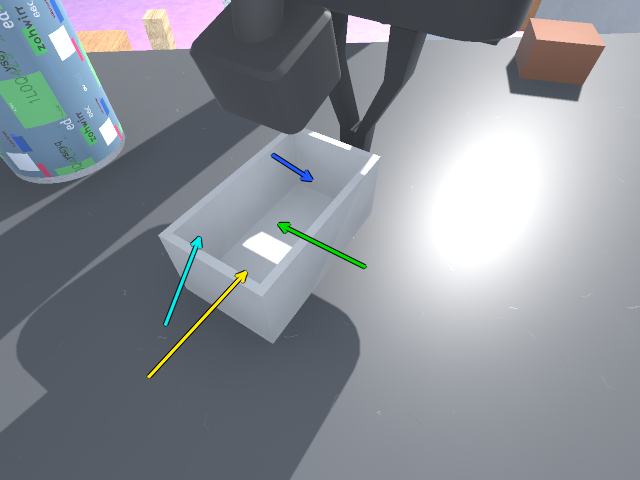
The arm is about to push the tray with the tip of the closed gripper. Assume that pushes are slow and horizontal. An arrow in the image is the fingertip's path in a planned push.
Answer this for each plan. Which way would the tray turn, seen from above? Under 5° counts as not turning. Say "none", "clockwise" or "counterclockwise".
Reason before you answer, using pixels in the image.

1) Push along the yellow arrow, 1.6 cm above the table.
Center of mass: (284, 227)
Path: (148, 376) to (245, 272)
The line of the push goes through the center of mass.
That leaves almost no lever to turn it.
Answer: none
